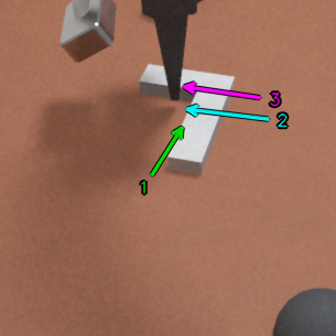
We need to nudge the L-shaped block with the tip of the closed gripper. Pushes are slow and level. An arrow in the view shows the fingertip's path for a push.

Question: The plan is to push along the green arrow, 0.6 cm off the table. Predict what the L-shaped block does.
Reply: It slides along with almost no turn.
